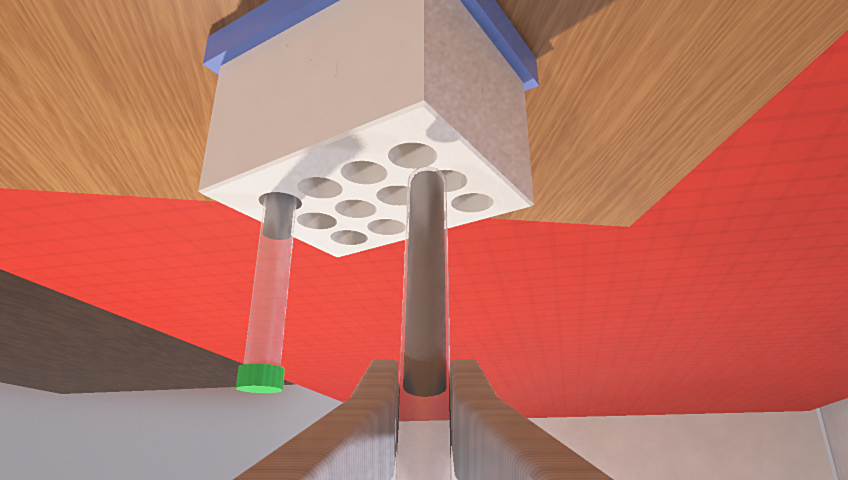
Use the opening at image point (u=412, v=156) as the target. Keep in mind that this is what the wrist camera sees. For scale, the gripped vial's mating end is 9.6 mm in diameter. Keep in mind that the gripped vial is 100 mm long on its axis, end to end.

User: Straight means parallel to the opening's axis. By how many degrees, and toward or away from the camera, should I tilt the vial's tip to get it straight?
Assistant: 16 degrees, toward the camera.

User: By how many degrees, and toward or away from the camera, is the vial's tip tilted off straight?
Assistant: 16 degrees, away from the camera.

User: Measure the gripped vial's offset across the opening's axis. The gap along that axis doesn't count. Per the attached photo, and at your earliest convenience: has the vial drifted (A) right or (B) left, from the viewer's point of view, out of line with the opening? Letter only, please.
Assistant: A

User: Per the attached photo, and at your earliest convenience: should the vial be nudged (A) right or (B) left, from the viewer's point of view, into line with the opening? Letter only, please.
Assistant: B

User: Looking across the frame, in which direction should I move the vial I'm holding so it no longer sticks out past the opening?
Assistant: To the left.

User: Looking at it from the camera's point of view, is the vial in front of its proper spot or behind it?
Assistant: front

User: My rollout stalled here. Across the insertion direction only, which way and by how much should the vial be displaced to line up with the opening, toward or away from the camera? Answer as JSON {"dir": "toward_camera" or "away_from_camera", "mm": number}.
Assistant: {"dir": "away_from_camera", "mm": 4.4}
